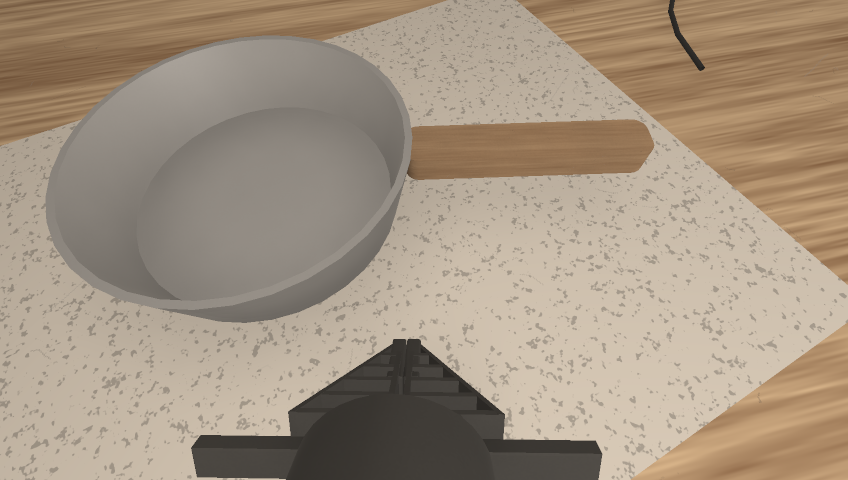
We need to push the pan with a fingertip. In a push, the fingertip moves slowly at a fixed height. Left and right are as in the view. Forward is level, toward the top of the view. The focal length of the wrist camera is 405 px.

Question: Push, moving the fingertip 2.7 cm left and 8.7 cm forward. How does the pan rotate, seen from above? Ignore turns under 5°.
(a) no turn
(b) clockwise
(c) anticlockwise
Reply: c

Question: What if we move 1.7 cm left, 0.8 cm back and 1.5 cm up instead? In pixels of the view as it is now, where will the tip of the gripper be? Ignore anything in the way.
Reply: (360, 365)

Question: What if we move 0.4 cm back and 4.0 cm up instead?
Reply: (401, 336)

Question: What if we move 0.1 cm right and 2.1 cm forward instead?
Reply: (409, 306)

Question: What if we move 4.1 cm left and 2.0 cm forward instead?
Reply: (318, 310)

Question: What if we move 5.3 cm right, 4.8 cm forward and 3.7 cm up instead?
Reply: (534, 212)
